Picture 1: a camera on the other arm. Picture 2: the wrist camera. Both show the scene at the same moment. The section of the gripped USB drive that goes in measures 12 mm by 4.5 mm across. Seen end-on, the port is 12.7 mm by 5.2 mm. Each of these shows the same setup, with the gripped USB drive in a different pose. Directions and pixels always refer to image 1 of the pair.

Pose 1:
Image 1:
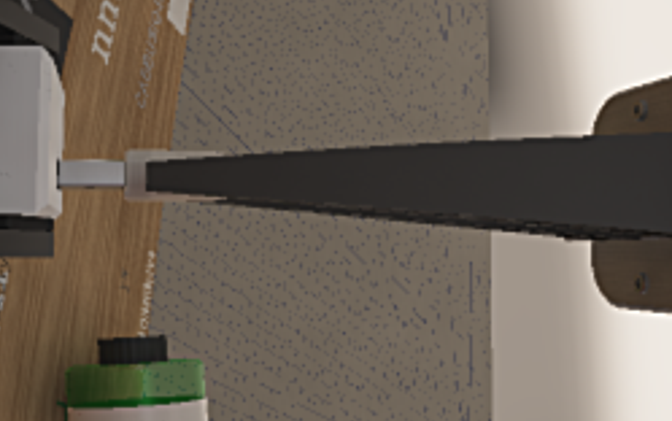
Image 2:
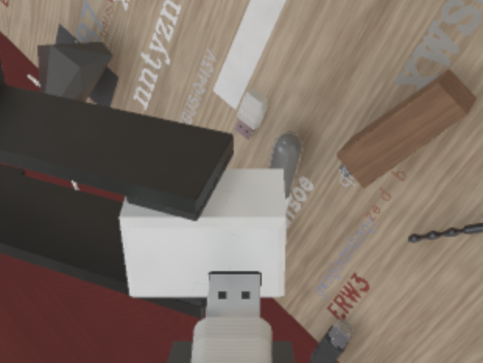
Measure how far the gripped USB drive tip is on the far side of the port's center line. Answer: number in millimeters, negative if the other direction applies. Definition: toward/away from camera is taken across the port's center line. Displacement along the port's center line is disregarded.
0
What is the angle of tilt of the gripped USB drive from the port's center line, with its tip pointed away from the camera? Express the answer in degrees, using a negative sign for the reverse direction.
0
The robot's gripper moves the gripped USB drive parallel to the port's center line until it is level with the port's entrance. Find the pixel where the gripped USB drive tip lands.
(58, 175)
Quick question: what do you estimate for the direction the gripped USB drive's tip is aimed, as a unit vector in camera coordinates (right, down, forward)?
[-0.95, 0.00, -0.31]

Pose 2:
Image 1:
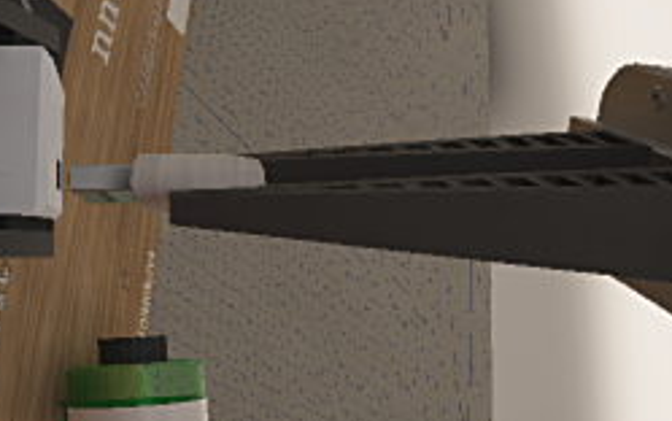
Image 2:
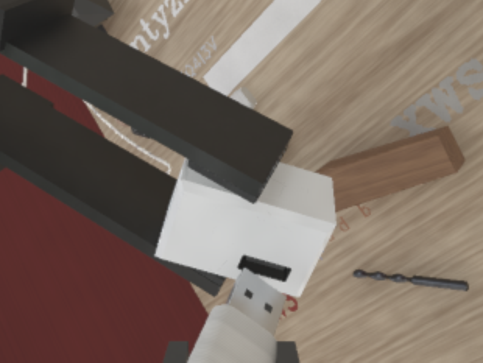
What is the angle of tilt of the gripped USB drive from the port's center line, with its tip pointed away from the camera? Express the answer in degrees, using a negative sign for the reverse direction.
+15
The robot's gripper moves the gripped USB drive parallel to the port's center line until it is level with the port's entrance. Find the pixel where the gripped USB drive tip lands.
(58, 184)
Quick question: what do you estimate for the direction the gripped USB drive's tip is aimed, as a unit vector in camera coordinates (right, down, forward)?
[-1.00, -0.01, -0.05]

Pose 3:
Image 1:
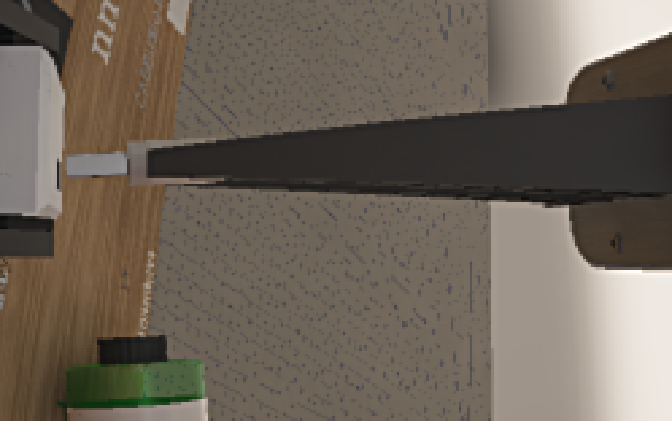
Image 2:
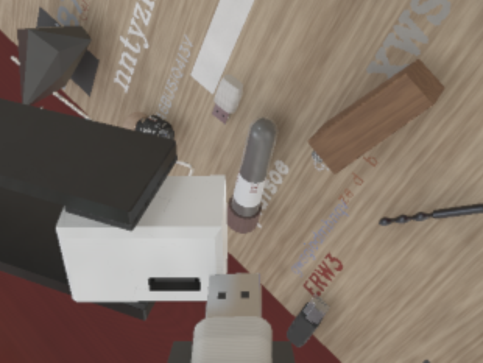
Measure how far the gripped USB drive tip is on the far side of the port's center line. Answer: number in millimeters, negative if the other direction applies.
+15
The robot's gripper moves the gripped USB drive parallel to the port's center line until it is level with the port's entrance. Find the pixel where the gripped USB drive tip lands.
(63, 167)
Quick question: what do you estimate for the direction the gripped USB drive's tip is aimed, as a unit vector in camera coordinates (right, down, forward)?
[-0.95, 0.05, -0.31]

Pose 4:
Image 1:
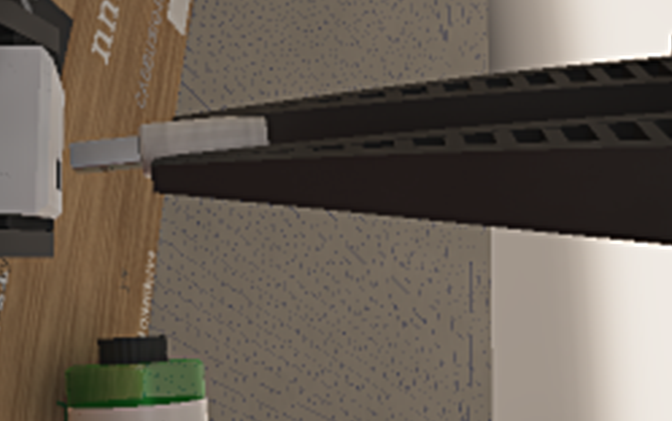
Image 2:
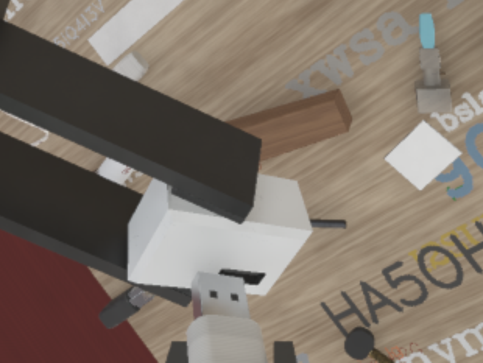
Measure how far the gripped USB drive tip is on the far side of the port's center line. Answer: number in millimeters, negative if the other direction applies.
-8
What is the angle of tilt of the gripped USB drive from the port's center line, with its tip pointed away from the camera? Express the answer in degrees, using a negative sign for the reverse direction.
+2
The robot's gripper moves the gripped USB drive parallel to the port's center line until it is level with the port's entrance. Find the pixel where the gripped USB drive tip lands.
(56, 159)
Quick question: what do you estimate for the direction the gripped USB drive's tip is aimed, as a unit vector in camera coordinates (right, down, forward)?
[-0.96, 0.11, -0.26]

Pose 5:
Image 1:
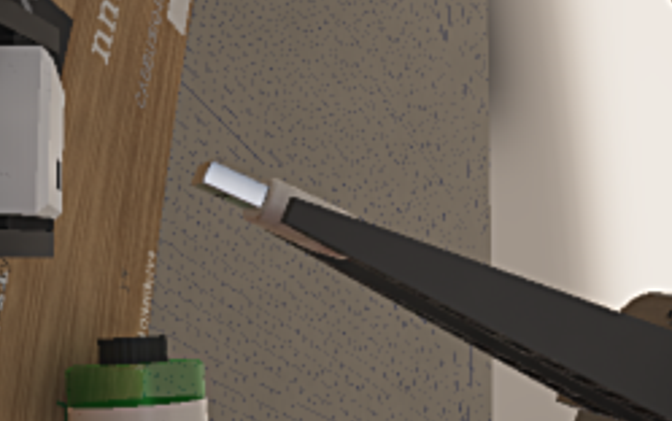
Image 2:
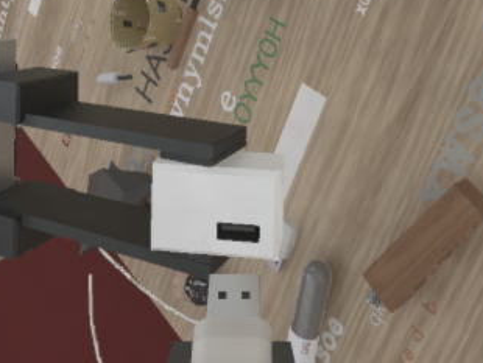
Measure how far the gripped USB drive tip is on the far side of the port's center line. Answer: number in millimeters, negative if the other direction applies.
+3
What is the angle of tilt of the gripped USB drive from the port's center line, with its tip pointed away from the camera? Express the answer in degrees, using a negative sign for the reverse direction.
-5
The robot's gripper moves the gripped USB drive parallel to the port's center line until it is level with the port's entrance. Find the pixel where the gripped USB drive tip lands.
(59, 171)
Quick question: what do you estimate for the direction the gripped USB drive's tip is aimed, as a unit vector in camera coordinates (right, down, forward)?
[-0.83, -0.39, -0.40]
